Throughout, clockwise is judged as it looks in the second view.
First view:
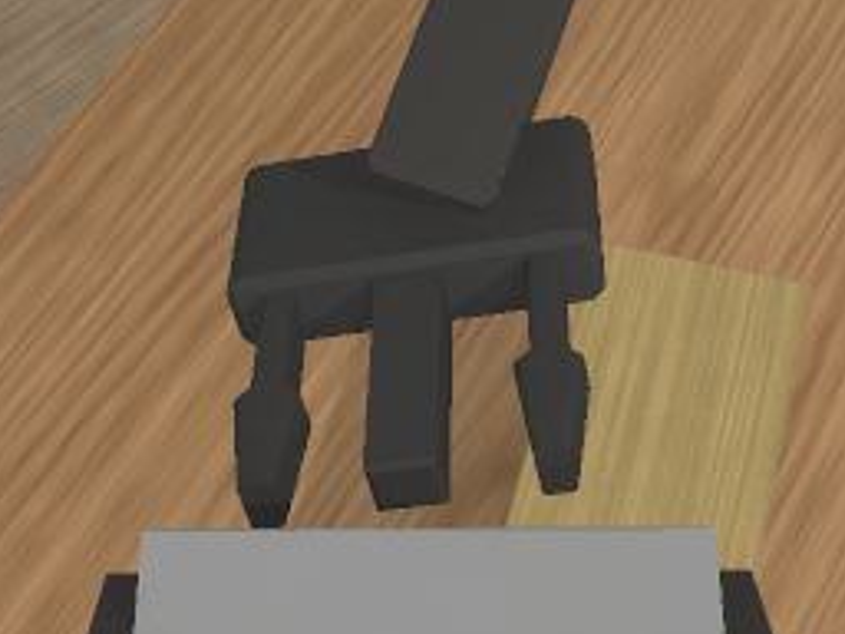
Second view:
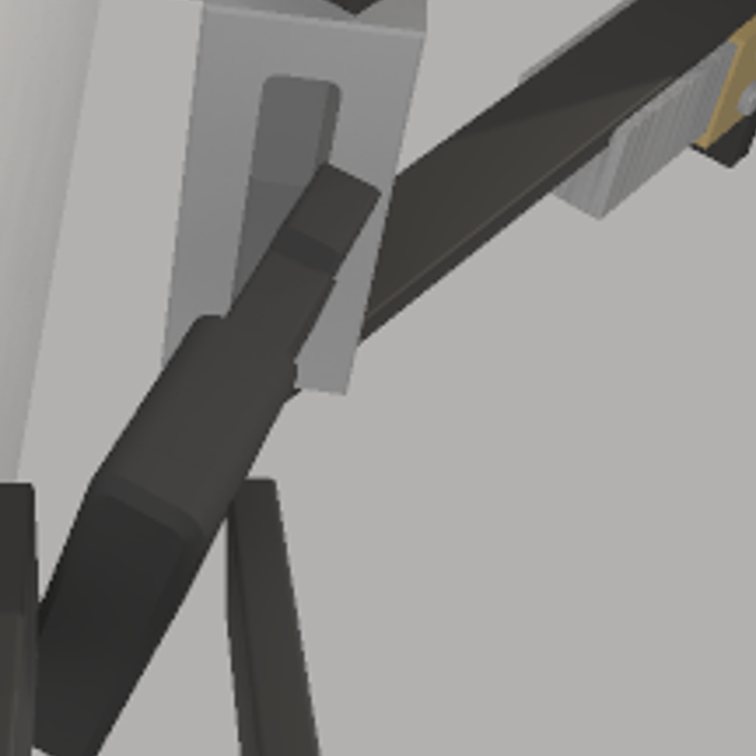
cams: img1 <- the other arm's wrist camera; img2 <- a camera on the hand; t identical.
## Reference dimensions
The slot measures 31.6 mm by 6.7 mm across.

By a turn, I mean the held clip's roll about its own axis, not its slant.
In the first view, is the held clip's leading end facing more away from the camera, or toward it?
toward
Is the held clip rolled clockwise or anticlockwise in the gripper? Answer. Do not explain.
clockwise
